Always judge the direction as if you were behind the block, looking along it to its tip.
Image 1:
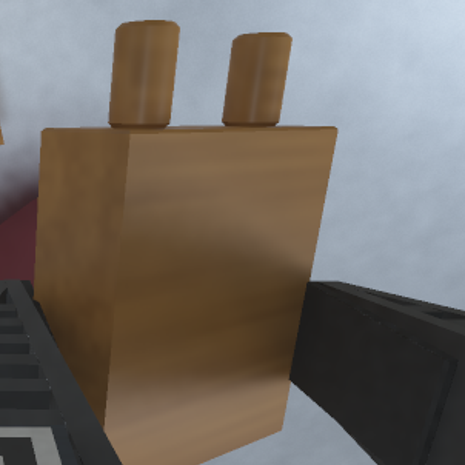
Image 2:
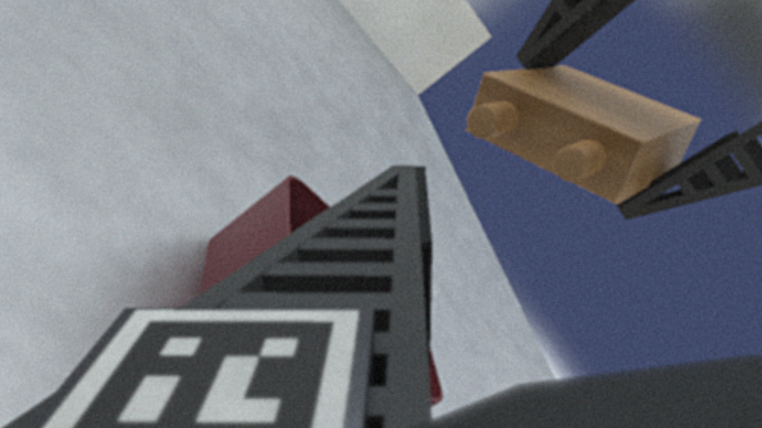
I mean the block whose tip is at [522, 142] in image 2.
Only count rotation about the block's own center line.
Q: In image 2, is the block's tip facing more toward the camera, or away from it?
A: toward

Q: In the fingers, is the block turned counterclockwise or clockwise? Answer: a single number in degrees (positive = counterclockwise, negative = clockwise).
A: -32

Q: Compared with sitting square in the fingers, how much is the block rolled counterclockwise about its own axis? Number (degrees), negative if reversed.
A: -32
